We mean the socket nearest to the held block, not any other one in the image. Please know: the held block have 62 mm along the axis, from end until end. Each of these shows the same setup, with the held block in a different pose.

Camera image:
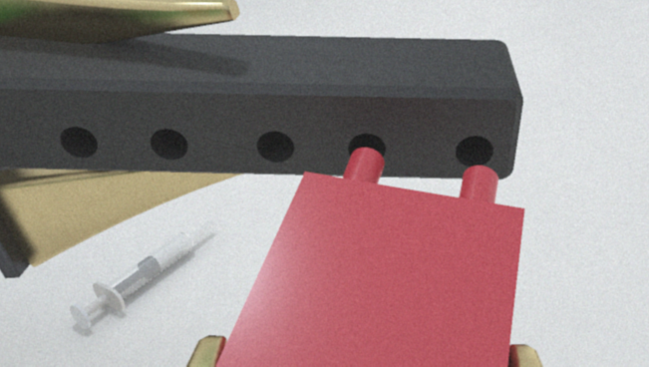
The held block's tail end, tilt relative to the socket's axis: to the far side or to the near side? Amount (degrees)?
4 deg to the far side
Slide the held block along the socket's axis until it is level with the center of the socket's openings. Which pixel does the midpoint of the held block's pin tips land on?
[421, 140]
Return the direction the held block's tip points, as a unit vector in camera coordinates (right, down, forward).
[0.25, -0.60, 0.76]

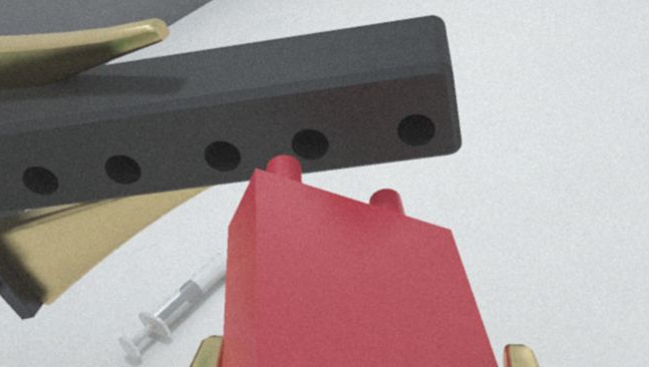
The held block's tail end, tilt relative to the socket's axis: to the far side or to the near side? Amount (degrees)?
1 deg to the near side
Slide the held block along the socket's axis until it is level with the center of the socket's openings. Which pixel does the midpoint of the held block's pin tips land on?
[337, 157]
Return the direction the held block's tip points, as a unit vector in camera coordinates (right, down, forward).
[-0.11, -0.52, 0.85]

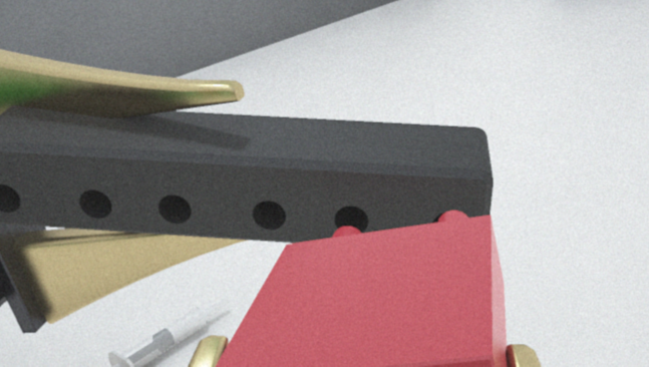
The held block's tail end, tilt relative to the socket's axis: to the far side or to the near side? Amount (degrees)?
8 deg to the near side
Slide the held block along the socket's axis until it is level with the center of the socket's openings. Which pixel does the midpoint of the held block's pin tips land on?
[403, 196]
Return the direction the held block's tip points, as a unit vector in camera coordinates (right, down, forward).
[0.16, -0.29, 0.94]

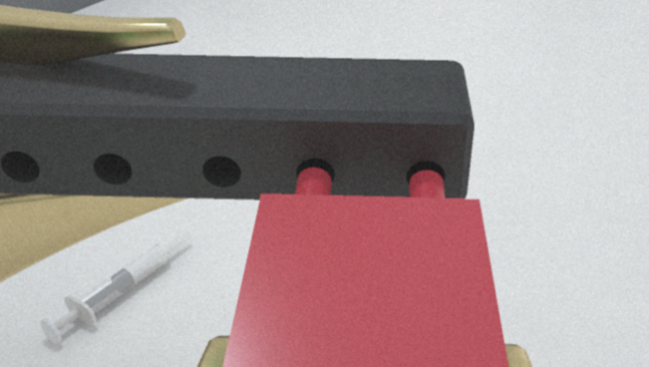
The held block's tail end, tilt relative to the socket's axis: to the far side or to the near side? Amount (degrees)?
0 deg
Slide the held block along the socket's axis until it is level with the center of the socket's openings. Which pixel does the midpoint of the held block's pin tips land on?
[370, 175]
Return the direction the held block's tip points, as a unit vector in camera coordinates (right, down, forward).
[0.03, -0.54, 0.84]

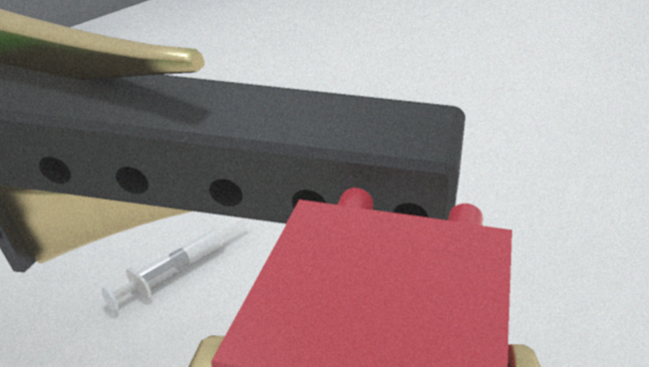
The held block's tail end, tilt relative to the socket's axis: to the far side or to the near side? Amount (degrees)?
9 deg to the near side
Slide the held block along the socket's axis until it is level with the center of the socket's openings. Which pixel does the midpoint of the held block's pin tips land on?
[414, 192]
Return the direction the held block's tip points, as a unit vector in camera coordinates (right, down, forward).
[0.20, -0.41, 0.89]

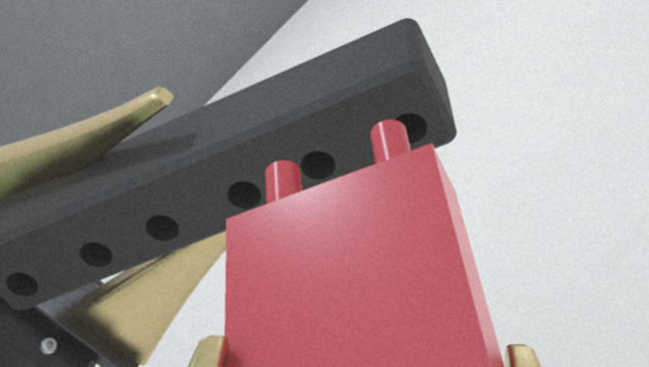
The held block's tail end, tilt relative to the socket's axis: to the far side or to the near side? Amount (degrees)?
11 deg to the far side
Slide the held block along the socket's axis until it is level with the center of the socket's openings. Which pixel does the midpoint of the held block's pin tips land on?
[336, 105]
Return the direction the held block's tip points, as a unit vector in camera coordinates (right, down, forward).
[-0.11, -0.68, 0.72]

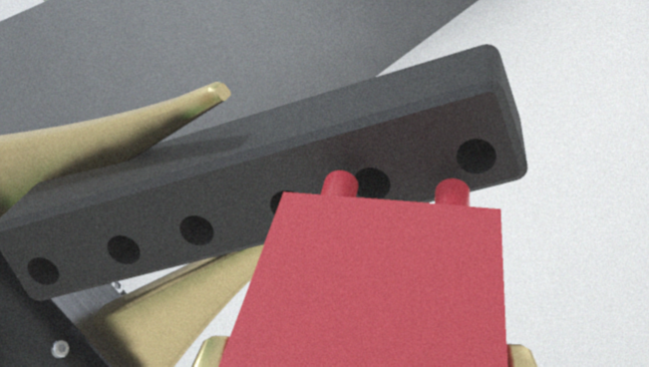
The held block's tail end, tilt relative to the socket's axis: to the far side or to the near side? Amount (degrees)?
6 deg to the far side
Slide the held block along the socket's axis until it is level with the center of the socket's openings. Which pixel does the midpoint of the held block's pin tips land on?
[398, 178]
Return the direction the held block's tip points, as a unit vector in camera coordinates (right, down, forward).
[0.14, -0.51, 0.85]

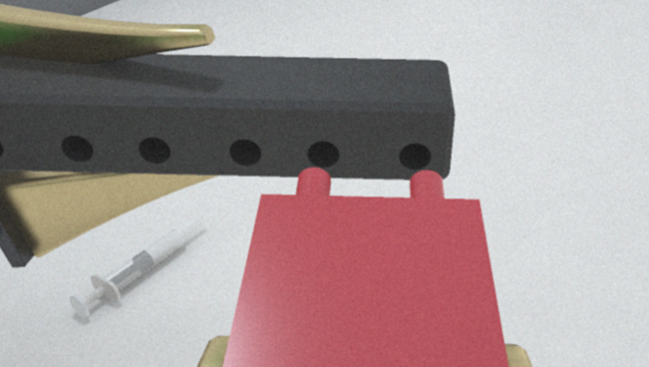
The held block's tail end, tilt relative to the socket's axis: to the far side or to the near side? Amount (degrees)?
0 deg
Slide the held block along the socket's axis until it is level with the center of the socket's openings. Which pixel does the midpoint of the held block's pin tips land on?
[372, 105]
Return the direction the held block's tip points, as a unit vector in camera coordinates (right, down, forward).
[0.03, -0.54, 0.84]
